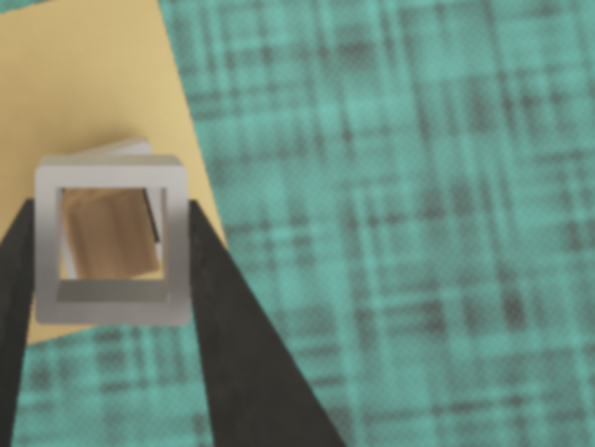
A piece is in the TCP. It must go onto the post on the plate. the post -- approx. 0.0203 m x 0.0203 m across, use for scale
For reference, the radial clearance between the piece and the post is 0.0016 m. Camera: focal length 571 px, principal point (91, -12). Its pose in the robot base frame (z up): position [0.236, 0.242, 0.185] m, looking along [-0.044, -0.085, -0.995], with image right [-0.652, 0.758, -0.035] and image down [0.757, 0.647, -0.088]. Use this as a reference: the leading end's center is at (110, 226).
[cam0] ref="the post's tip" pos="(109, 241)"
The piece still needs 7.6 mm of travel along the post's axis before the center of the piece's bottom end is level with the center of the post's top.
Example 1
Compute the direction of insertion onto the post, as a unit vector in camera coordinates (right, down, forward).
[0.04, 0.09, 1.00]
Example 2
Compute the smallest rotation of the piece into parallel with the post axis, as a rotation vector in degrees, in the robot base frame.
[1, 1, 0]
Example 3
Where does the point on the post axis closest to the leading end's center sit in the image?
(109, 252)
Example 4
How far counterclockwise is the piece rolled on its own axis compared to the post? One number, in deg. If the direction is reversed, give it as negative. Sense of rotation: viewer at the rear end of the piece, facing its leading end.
-15
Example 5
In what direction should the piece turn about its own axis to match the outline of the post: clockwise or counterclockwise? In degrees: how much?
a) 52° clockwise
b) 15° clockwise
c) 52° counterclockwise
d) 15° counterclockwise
d
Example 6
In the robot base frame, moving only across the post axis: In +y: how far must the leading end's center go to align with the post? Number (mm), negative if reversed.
+3.6
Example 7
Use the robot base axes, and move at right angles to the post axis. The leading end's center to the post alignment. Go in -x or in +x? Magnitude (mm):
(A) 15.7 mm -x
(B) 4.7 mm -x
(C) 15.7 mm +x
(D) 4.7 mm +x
D
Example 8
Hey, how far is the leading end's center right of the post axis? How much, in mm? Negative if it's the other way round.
+0.3
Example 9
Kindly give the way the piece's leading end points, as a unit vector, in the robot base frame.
[0.01, -0.01, -1.00]
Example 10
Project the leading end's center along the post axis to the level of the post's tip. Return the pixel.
(110, 216)
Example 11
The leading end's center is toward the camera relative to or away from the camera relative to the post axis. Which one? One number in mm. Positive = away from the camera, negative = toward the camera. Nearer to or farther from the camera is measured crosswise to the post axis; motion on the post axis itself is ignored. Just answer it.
-5.9
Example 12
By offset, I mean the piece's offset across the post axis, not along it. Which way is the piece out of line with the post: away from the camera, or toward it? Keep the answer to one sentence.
It is out of line toward the camera.
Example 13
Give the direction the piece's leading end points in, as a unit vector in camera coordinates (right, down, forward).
[0.02, 0.09, 1.00]
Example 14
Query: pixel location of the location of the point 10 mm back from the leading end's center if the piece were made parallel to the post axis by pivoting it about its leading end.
(110, 241)
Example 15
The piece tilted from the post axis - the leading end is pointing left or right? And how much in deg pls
1° left
